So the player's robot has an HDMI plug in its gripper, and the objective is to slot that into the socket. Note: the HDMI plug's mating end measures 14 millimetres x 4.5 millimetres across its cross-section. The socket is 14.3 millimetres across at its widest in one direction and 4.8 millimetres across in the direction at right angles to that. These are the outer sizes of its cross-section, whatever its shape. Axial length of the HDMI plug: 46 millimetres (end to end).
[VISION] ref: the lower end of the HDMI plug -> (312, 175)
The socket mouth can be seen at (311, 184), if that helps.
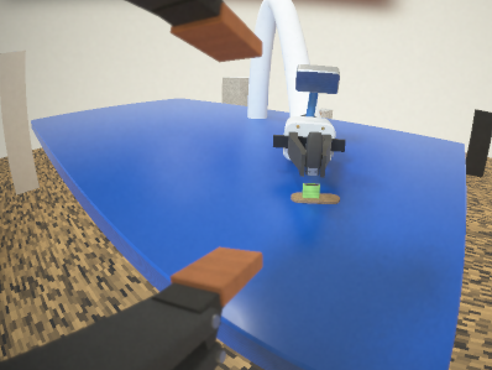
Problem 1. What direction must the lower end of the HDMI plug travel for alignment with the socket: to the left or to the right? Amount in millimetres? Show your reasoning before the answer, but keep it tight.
Lower end at (312, 175), socket at (311, 184)
Gap along the axis ≈ 9.3 mm
Pushed straight in, it lands at (311, 183)
Its miss has a component of 0.2 px to the left
Scale that way ≈ 0.95 px/mm
Offset = 0.2 / 0.95 = 0.2 mm
So: Right, 0.2 mm

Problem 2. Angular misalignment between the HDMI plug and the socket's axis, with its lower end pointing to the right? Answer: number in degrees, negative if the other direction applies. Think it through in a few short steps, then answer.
Lower end at (312, 175)
30 mm back along its center line: (314, 147)
If it were straight, that would be at (314, 147)
The difference has a component of 0.3 px to the right
At about 0.98 px/mm, that's 0.3 / 0.98 = 0.3 mm
Its tail end leans asin(0.3 / 30) = 1° that way, so its lower end points to the left
So: -1

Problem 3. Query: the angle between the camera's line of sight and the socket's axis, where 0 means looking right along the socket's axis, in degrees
68°

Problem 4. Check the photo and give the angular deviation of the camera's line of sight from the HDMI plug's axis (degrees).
70°

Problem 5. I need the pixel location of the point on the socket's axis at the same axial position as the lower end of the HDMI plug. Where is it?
(312, 176)
